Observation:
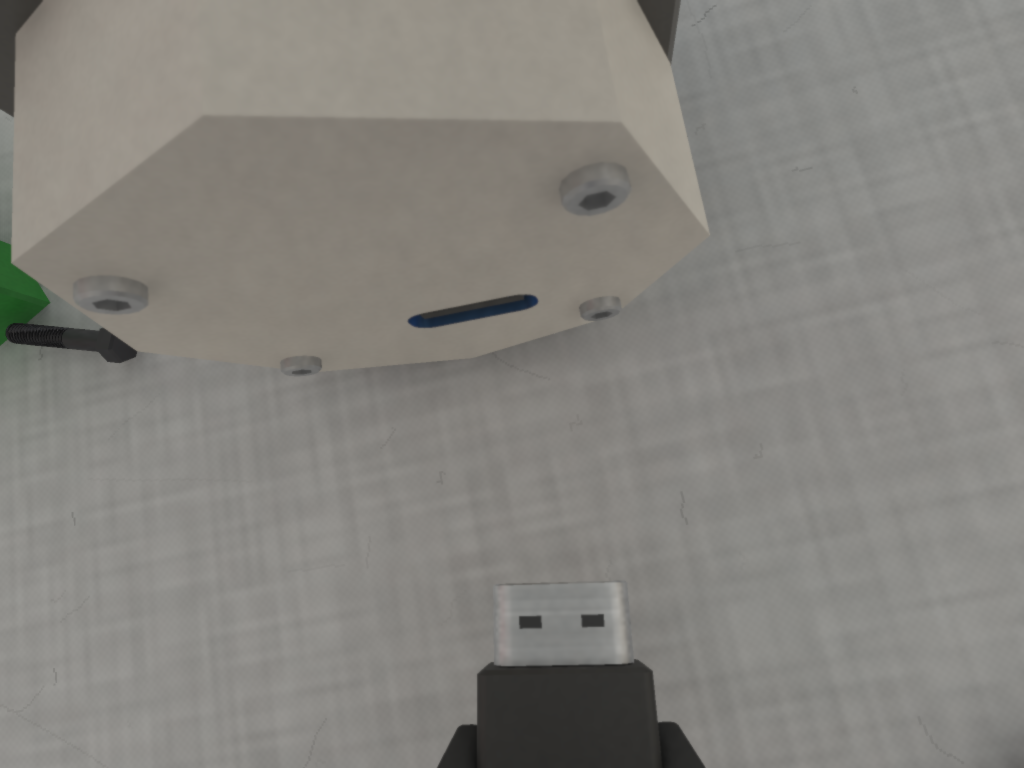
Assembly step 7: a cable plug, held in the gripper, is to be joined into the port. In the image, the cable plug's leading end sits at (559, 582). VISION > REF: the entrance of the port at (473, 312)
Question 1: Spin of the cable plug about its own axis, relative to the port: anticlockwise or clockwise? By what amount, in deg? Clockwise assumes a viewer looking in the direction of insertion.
6° clockwise
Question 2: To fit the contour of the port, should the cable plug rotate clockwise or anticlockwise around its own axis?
Anticlockwise
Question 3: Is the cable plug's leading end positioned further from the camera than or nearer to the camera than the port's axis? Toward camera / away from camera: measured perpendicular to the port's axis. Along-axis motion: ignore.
Further
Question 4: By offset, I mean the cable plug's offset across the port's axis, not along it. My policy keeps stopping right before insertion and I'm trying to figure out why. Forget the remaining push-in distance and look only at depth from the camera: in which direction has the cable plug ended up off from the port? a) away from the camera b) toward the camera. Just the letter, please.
a
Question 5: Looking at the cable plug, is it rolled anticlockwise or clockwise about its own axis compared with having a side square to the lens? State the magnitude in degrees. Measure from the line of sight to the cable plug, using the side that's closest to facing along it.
0°
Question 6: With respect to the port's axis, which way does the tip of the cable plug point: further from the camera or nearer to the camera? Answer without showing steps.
Further
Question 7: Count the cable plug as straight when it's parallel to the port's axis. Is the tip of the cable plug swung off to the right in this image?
Yes.
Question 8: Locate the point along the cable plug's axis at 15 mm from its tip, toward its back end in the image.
(565, 693)
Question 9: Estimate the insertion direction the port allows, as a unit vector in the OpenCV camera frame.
[-0.15, -0.97, 0.19]
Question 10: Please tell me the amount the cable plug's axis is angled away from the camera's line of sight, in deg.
89
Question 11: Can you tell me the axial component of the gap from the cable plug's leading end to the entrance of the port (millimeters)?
42.4
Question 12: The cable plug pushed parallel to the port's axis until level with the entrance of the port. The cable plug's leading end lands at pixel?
(517, 318)
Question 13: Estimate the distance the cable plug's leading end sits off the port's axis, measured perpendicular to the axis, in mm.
9.7
